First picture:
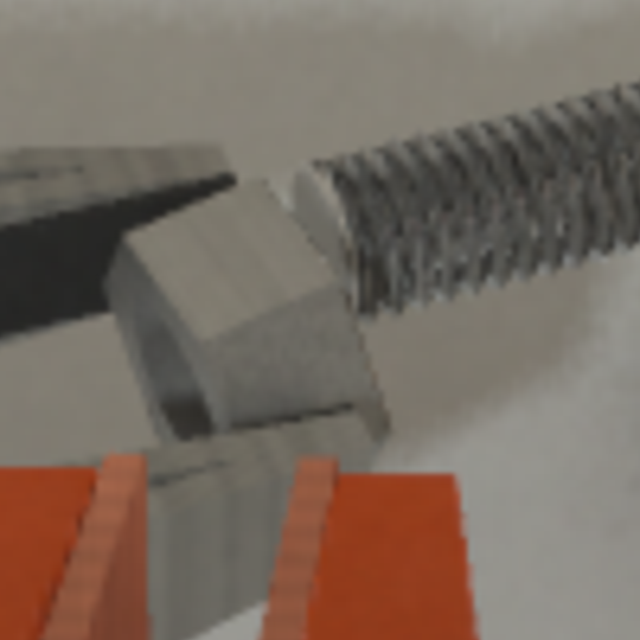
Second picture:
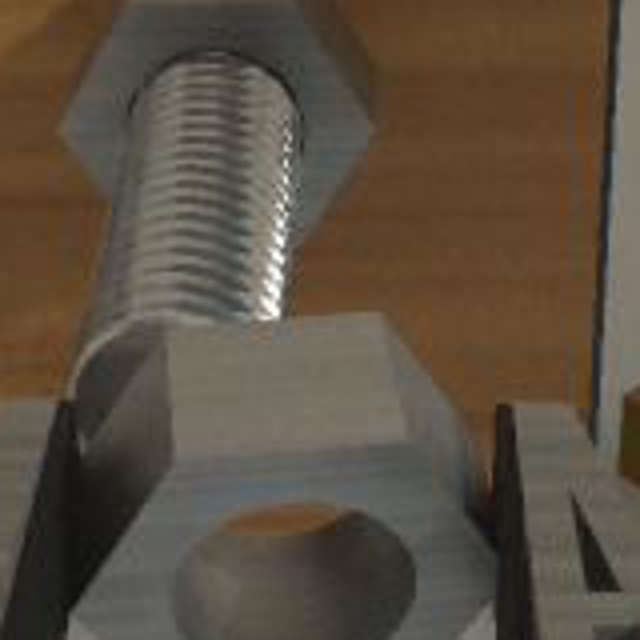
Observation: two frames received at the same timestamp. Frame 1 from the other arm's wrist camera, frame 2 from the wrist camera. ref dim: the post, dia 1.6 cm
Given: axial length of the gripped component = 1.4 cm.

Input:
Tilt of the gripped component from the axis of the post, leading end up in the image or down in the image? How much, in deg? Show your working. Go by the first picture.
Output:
Leading end at (313, 326)
10 mm back along its center line: (213, 373)
If it were straight, that would be at (206, 354)
The difference has a component of 19.3 px down in the image
At about 11.5 px/mm, that's 19.3 / 11.5 = 1.7 mm
Its back end leans asin(1.7 / 10) = 10° that way, so its leading end points up in the image
Answer: 10° up

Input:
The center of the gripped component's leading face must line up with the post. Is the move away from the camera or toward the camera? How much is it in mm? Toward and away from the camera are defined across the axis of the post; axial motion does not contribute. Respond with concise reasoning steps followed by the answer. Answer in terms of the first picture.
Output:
The first picture: leading end at (313, 326), post at (318, 246)
The second picture: leading end at (275, 454), post at (171, 406)
Let g be the gap along the axis, d the offset away from the first picture's camera, and s the offset downward in the first picture
s ≈ 6.8 mm
In the first picture it looks 2.2 mm out along the axis: 0.97 g + 0.26 d = 2.2
In the second picture it looks 7.9 mm across the axis (right is positive): -0.56 d + 0.83 s = 7.9
Solving: g = 3.3 mm, d = -4.0 mm
Answer: 4.0 mm away

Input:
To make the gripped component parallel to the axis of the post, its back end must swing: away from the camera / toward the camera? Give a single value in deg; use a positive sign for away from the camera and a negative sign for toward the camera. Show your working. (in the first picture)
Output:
If it were straight, the gripped component would be seen about 75° from end-on
It's seen about 74° from end-on
Its back end leans 75 - 74 = 1° toward the camera, so its leading end points away from the camera
Answer: 1
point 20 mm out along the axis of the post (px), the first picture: (106, 300)
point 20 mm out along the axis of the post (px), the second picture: (143, 588)
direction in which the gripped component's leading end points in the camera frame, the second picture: [-0.13, -0.56, 0.82]
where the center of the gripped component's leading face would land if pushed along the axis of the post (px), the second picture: (277, 426)
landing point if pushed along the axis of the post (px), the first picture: (348, 317)
